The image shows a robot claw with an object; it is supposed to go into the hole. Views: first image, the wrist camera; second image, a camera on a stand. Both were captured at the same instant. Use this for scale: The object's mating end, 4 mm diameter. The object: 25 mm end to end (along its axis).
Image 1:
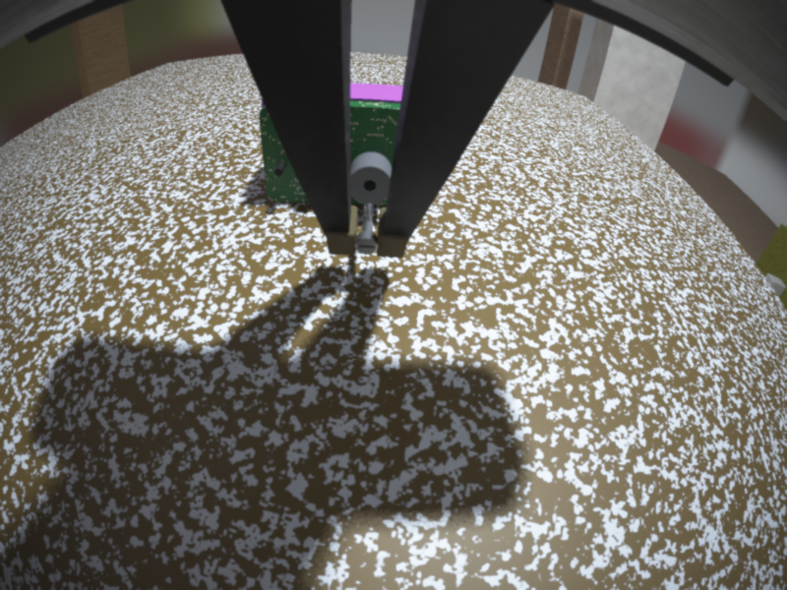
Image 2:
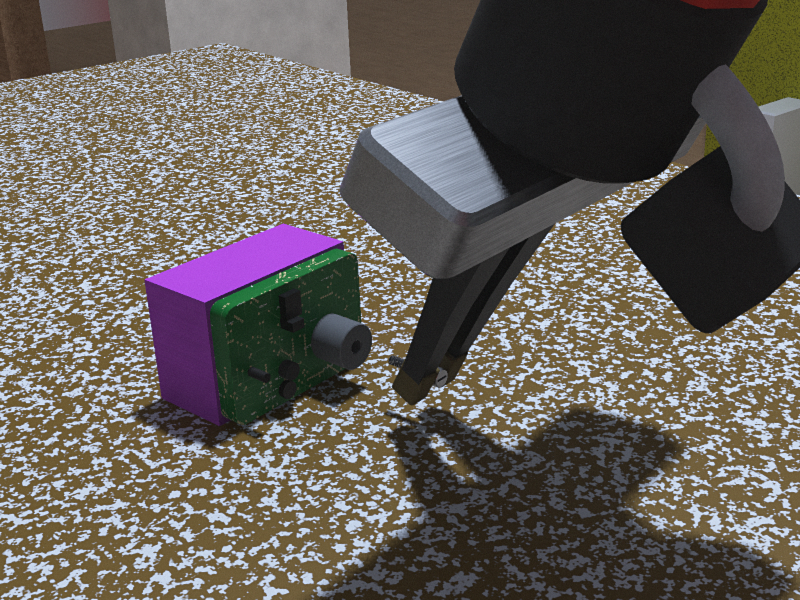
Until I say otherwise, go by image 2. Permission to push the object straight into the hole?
Yes. It's lined up and straight, so slide it straight in.

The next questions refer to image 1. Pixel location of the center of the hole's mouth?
[370, 186]

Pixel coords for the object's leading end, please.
[368, 207]

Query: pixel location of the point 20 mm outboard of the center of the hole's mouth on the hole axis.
[368, 209]

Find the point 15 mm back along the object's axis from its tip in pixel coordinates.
[367, 229]

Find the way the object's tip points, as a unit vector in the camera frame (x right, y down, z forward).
[0.00, -0.71, 0.70]

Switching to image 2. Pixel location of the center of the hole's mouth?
[356, 347]

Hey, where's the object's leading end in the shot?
[391, 359]

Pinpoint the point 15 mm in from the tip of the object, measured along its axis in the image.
[420, 370]

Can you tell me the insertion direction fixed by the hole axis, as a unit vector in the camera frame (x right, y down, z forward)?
[-0.76, -0.25, 0.60]

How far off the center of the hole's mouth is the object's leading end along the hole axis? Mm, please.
18.6 mm

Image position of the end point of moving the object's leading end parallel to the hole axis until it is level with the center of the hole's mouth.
[356, 346]

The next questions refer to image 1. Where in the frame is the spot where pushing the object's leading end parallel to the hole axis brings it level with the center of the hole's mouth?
[370, 185]

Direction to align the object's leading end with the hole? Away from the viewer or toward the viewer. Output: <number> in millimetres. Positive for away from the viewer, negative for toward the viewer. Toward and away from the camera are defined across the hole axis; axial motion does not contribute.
0.1

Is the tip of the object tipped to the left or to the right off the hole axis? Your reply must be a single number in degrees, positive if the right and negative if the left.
0

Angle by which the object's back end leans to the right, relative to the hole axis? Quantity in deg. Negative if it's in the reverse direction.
0
